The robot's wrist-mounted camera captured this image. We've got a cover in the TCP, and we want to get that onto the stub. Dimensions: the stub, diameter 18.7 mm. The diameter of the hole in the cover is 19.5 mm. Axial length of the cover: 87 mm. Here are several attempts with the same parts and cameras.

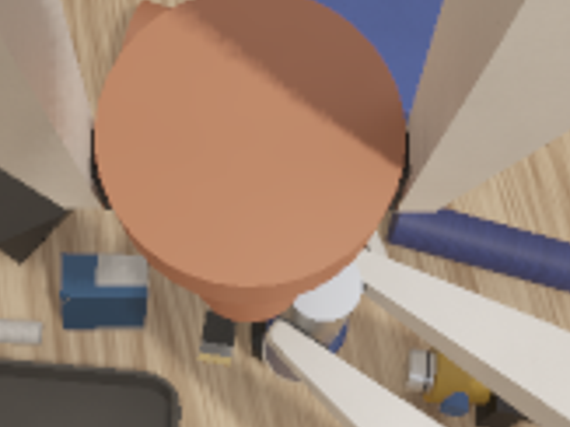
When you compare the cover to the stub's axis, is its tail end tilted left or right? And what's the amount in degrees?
1° left
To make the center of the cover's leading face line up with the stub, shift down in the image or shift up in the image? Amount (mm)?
0.6 mm down

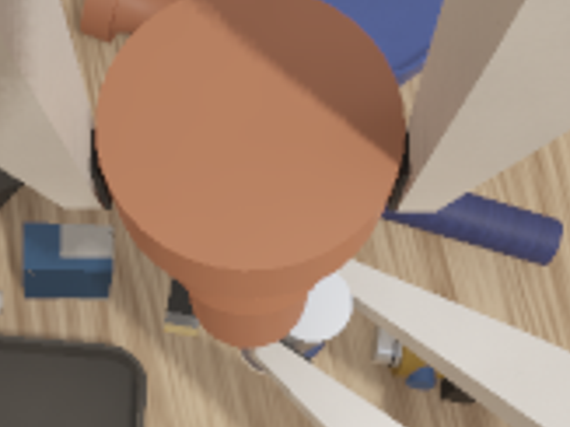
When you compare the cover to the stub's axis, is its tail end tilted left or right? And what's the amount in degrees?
4° left
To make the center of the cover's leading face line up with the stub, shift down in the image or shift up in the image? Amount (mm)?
1.4 mm down

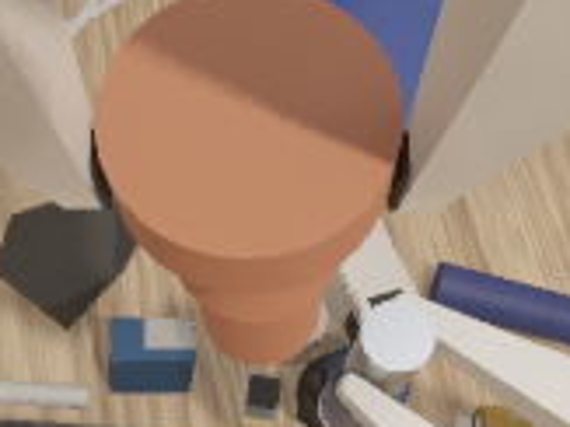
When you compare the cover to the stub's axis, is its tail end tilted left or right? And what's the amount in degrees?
3° left

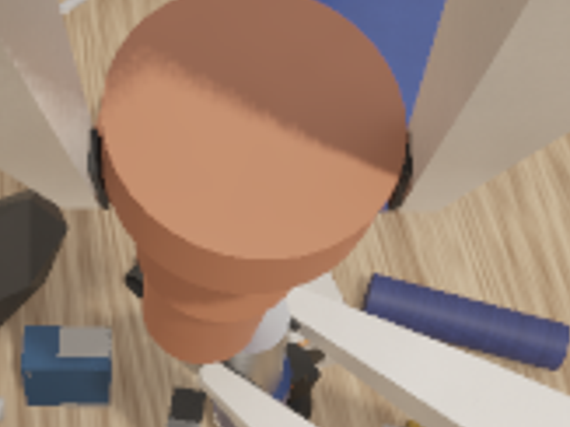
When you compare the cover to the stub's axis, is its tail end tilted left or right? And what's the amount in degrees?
8° right
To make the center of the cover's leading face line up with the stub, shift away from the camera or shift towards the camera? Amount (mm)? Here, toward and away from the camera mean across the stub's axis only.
1.2 mm away

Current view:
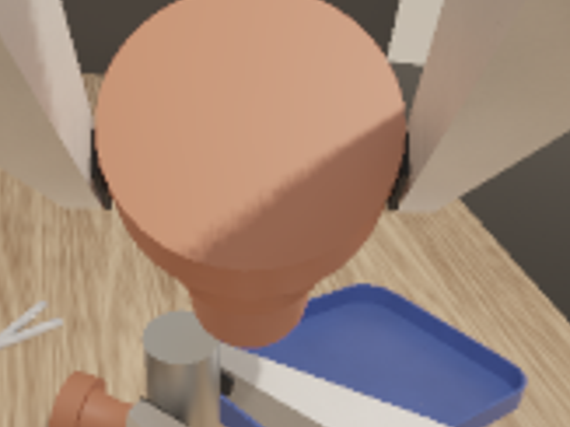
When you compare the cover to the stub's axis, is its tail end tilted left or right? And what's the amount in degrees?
2° left
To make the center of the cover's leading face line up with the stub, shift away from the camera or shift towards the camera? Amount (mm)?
0.5 mm away

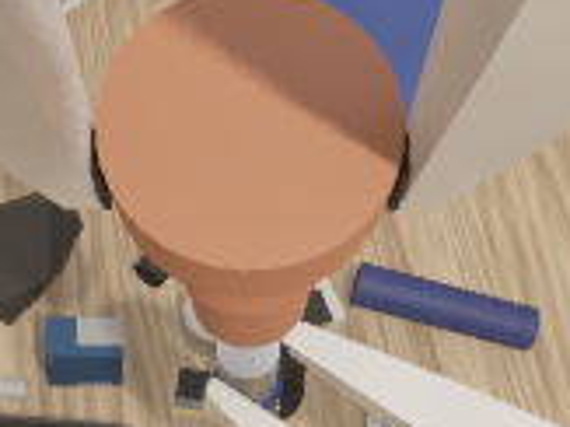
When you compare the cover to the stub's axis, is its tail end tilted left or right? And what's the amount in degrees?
0°
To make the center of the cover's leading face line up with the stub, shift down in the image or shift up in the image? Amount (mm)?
0.0 mm
